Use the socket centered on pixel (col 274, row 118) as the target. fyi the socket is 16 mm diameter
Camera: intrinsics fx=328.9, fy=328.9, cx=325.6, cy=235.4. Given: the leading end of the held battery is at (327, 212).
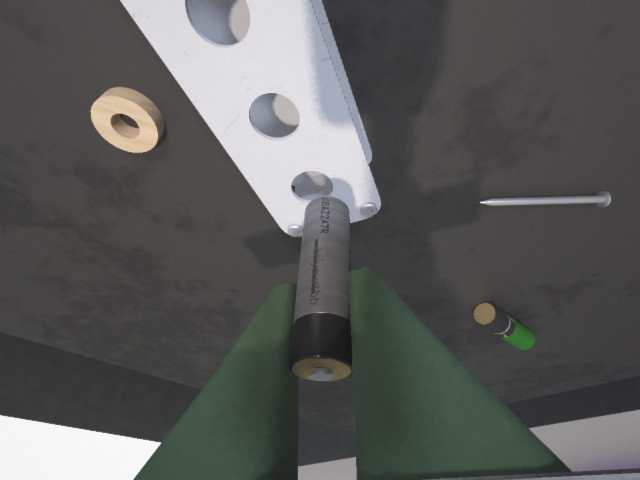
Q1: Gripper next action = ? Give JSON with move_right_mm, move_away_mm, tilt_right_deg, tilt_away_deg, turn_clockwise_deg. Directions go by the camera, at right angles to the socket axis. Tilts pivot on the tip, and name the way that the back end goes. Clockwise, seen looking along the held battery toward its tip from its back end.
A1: {"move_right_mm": -18.9, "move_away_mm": -19.2, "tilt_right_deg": 2, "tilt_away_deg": -1, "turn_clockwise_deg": 0}

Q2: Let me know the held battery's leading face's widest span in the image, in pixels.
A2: 44 px

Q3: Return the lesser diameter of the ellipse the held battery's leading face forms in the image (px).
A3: 32 px

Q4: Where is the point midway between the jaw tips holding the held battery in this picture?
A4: (323, 282)

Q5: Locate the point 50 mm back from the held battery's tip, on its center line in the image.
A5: (321, 370)

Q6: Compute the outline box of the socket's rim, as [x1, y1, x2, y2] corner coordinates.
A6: [249, 92, 299, 140]

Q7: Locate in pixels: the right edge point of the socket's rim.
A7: (299, 120)

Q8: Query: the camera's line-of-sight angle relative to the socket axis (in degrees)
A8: 28°

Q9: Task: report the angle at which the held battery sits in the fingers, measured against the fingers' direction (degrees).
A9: 2°

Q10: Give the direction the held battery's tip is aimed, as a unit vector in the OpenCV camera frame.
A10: [0.03, -0.74, 0.68]

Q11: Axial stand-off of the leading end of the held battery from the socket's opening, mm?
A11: 21 mm

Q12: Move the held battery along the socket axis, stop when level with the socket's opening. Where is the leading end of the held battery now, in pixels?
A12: (326, 173)
